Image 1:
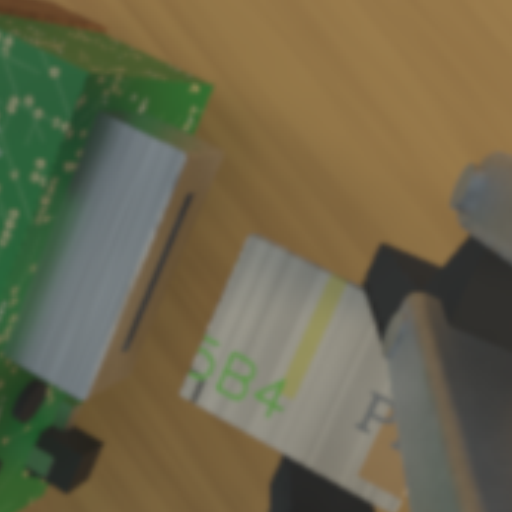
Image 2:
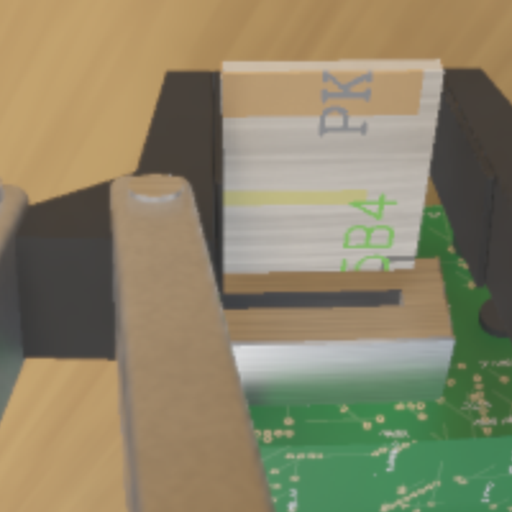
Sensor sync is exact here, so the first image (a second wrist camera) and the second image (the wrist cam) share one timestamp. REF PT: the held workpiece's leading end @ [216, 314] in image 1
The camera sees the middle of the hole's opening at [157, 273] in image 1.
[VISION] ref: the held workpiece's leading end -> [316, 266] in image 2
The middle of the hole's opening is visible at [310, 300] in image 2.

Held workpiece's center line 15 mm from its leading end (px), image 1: [316, 367]
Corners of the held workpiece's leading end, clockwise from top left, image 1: [249, 233], [254, 232], [185, 390], [179, 394]
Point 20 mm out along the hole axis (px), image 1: [282, 340]
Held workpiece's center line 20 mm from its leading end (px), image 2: [326, 148]
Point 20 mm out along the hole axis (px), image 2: [319, 193]
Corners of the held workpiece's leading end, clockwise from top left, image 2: [219, 260], [410, 257], [412, 269], [219, 273]
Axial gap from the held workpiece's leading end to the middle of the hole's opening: 11.1 mm
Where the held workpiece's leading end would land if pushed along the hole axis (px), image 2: [311, 322]
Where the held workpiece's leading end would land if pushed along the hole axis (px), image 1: [145, 276]
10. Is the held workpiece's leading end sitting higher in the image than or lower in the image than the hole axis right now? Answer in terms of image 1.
Lower
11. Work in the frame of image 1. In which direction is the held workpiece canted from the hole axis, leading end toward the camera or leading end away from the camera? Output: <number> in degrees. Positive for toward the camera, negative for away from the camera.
0
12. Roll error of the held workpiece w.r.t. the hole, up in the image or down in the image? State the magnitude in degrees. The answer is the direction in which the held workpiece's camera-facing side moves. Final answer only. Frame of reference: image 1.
0°
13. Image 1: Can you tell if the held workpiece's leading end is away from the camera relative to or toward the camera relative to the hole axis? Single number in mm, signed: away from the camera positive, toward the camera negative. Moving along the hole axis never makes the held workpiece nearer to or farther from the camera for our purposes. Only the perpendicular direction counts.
-3.8
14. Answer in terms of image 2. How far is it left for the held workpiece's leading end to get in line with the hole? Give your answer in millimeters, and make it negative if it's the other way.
0.4
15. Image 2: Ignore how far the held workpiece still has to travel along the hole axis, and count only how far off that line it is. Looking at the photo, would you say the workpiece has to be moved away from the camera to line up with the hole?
Yes
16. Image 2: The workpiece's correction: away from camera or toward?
Away from the camera.
